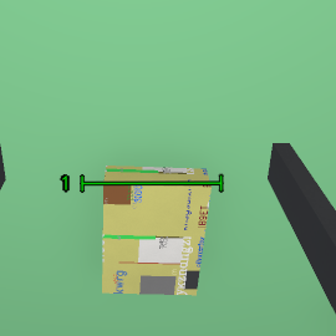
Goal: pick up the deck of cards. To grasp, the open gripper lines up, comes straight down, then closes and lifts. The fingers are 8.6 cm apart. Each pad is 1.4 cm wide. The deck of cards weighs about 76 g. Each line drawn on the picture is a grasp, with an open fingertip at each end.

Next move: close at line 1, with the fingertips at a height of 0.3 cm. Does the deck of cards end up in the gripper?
Yes
